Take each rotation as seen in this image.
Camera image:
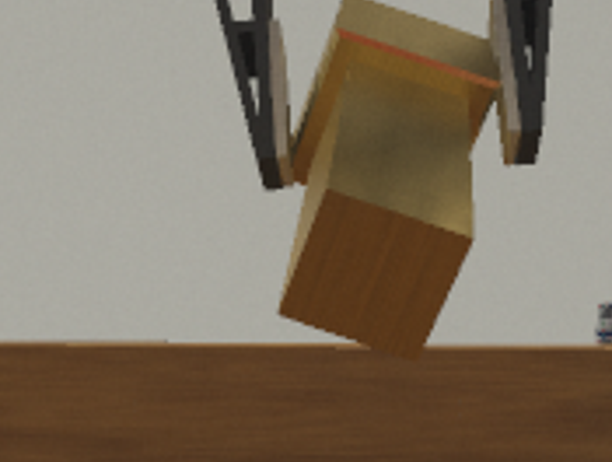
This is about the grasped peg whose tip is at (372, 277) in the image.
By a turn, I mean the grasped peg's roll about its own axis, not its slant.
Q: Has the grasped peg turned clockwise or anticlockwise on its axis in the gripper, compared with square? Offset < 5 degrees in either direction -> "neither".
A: Clockwise

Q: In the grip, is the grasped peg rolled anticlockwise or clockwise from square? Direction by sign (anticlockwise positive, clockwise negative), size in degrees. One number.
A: -25
